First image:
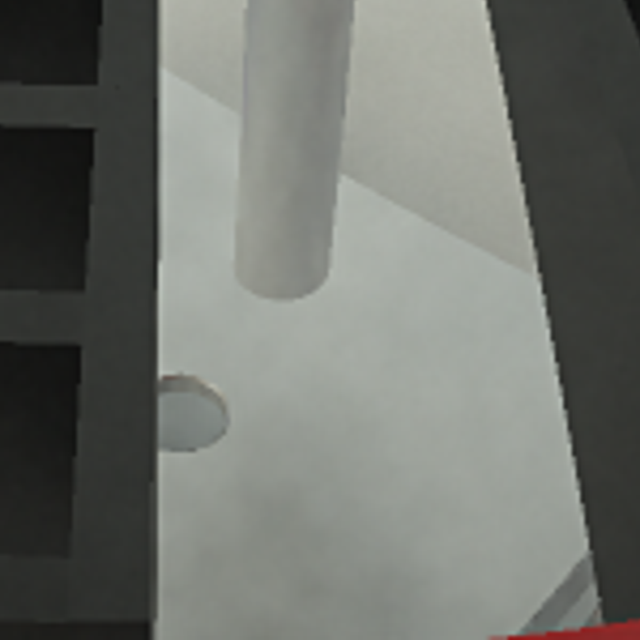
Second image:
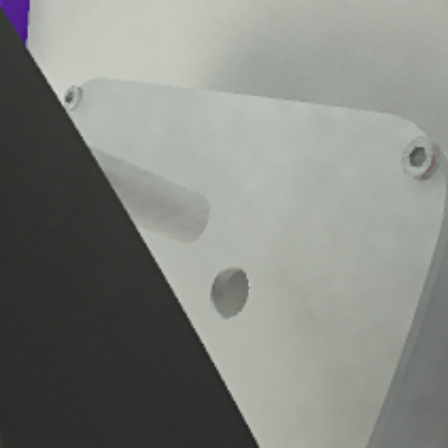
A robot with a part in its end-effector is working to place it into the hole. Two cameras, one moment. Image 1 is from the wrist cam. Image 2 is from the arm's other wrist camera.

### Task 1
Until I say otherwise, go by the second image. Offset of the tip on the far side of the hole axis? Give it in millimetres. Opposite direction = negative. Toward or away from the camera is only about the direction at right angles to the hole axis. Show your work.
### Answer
The second image: tip at [191, 218], hole at [229, 291]
The first image: tip at [281, 267], hole at [179, 413]
Let g be the gap along the axis, d the offset away from the second image's camera, and s the offset downward in the second image
s ≈ -9.2 mm
In the second image it looks 7.9 mm out along the axis: 0.7 g + 0.71 d + 0.03 s = 7.9
In the first image it looks 8.1 mm across the axis (right is positive): -0.79 d - 0.61 s = 8.1
Solving: g = 14.9 mm, d = -3.1 mm
So: -3.1
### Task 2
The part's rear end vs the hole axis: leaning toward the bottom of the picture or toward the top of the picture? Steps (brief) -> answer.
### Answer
Tip at [191, 218]
10 mm back along its center line: [139, 197]
If it were straight, that would be at [140, 203]
The difference has a component of 5.8 px toward the top of the picture
At about 7.25 px/mm, that's 5.8 / 7.25 = 0.8 mm
Its rear end leans asin(0.8 / 10) = 5° that way, so its tip points toward the bottom of the picture
So: up
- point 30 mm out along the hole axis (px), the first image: [180, 204]
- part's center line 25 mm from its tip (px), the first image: [297, 44]
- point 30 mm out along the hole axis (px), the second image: [81, 257]
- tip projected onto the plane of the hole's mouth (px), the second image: [257, 238]
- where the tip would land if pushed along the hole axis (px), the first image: [274, 363]
